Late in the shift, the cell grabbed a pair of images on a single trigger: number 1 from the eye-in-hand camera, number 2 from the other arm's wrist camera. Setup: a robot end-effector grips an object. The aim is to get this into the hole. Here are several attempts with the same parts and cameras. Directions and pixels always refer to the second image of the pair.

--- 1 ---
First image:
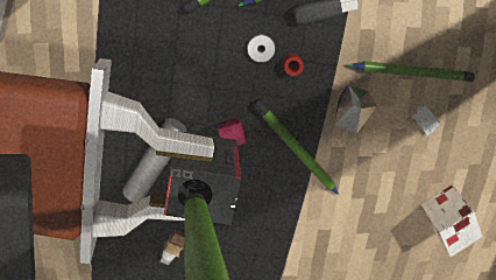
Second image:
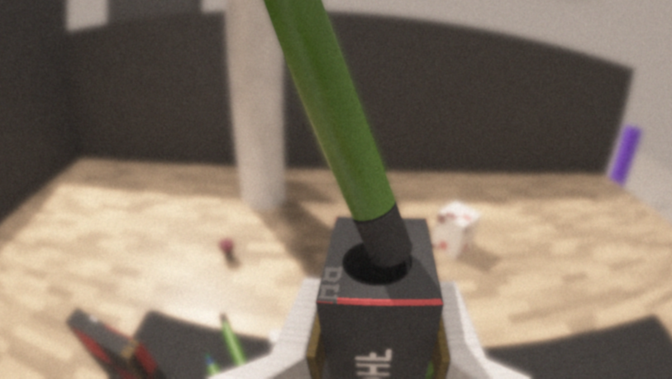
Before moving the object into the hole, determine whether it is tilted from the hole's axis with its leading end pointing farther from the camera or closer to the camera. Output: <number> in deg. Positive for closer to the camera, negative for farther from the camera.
0

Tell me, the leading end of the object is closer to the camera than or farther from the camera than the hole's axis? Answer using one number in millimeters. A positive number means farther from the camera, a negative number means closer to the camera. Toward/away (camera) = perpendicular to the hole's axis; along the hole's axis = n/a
1

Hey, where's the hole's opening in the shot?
x=377, y=261

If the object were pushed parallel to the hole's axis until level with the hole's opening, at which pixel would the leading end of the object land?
x=392, y=259

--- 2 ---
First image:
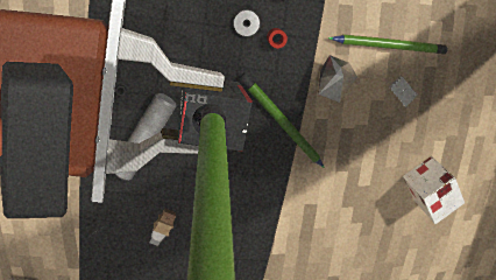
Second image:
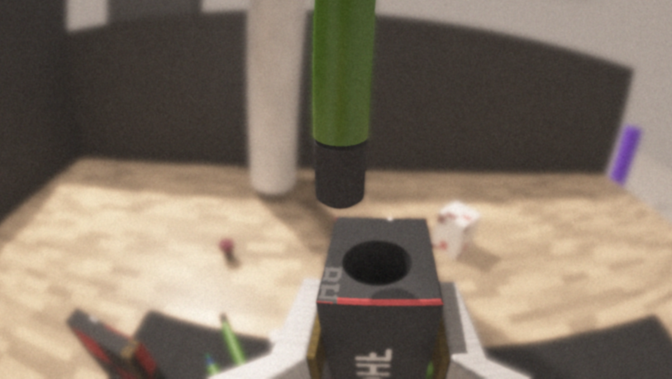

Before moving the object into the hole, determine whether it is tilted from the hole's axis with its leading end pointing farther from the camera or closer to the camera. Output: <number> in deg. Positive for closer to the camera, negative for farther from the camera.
-4

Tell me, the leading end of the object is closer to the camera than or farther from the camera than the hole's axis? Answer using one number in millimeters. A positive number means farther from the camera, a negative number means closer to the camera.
0

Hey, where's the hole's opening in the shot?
x=377, y=261

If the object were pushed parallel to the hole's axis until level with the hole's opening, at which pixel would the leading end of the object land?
x=343, y=262

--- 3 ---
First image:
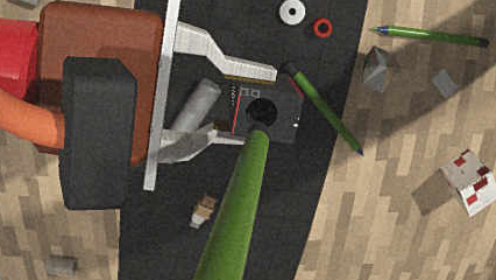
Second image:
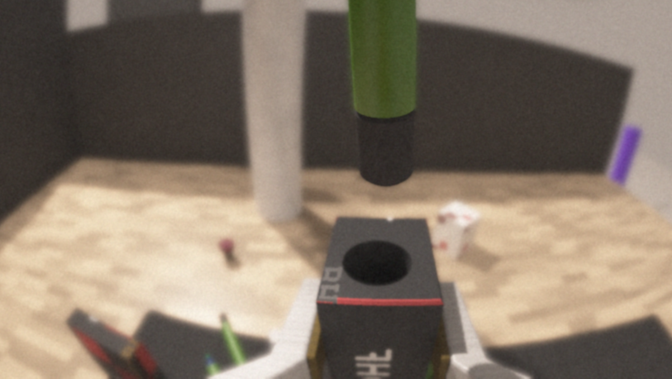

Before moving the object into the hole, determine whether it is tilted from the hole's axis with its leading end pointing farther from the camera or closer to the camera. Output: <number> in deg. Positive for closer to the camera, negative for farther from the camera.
-10

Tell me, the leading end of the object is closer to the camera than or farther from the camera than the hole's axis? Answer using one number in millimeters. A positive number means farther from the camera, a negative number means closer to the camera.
-3

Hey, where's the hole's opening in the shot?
x=377, y=261

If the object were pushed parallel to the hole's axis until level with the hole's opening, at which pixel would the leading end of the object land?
x=383, y=270
